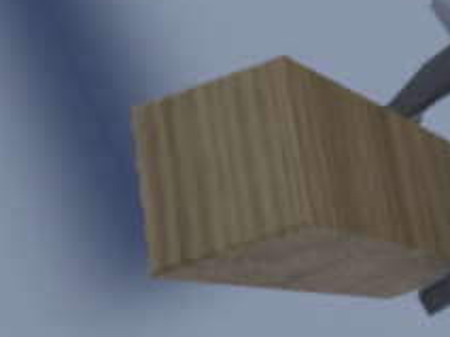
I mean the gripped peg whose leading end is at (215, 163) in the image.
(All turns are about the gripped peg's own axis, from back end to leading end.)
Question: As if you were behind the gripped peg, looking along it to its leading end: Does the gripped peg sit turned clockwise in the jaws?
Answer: No
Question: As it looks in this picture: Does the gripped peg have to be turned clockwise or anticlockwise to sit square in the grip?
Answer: Anticlockwise
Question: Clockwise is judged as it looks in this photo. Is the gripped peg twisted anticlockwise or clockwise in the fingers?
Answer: Clockwise
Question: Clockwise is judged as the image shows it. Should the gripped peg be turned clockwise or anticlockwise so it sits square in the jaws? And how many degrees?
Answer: Anticlockwise, 19 deg
